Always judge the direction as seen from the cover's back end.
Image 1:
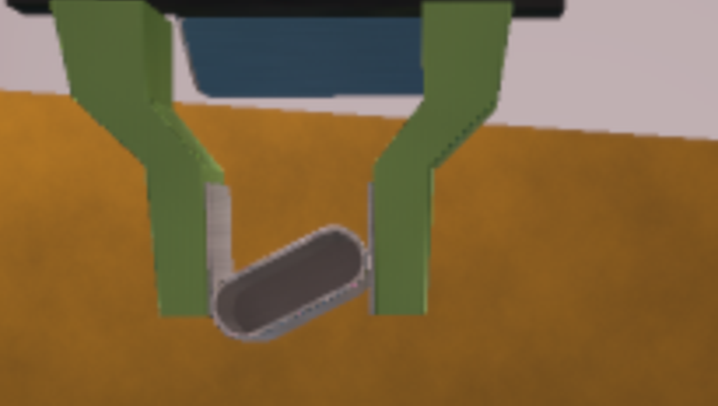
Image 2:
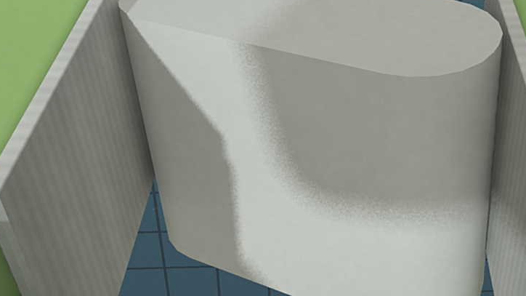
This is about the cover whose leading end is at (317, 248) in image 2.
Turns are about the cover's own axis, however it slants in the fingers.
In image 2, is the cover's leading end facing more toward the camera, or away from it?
away
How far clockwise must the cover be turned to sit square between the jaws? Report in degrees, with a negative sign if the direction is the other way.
-27
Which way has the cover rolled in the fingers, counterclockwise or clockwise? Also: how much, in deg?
clockwise, 27°
